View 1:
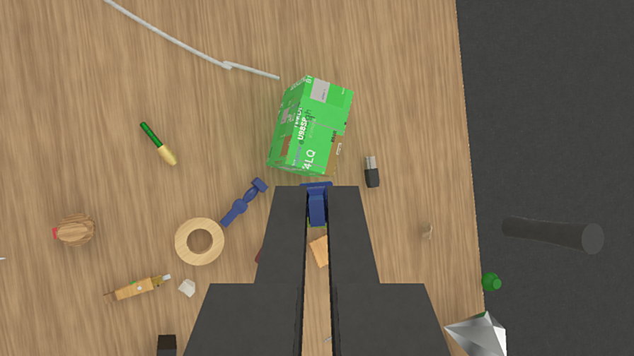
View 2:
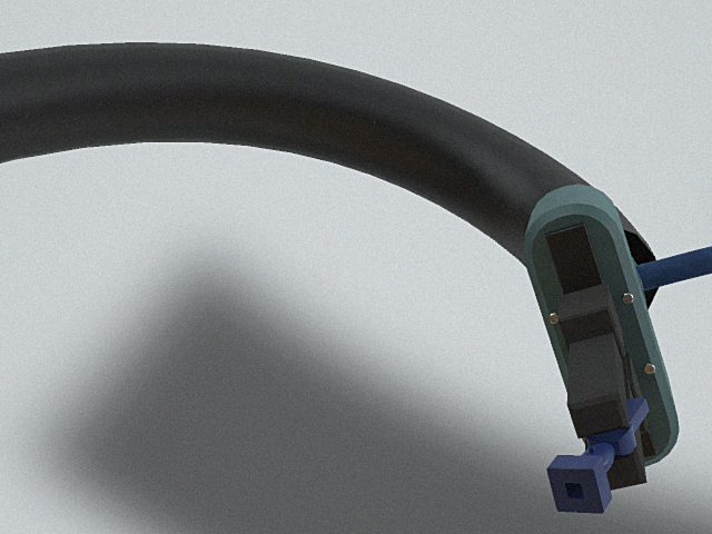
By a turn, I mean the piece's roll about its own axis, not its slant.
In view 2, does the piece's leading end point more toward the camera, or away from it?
toward
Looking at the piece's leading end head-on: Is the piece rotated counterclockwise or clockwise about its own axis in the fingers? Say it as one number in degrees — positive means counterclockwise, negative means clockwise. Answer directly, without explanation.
-4
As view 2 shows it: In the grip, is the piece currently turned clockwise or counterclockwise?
clockwise
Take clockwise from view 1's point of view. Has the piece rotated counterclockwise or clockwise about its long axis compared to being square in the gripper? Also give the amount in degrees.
4° counterclockwise
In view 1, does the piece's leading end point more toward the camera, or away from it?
away
